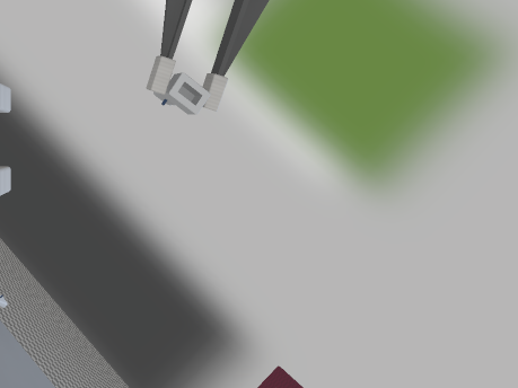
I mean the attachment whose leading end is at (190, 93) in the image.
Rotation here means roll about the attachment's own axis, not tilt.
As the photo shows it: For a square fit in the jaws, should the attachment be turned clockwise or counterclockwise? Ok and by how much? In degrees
18° counterclockwise
